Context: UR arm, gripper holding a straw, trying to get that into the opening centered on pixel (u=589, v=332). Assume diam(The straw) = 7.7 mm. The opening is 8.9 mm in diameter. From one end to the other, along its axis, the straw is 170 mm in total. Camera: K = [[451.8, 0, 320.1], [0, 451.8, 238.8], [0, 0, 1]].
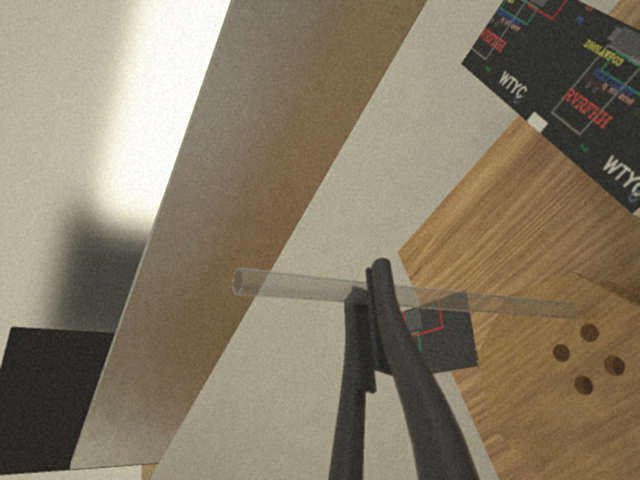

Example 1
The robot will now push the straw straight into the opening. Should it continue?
No. Tilt the straw's back end 2° up in the image, pivoting on its leading end. Move the straw 9.1 mm down in the image and 5.4 mm towards the camera. Then slide it straight in.
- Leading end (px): [569, 310]
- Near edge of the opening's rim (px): [598, 334]
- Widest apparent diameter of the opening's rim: 20 px
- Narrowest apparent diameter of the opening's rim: 18 px
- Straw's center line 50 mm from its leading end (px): [504, 305]
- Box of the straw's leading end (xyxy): [562, 302, 577, 318]
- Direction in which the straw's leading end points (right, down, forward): [0.84, 0.13, 0.52]
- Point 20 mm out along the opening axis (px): [564, 329]
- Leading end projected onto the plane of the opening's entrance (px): [579, 312]
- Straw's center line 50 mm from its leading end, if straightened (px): [501, 300]
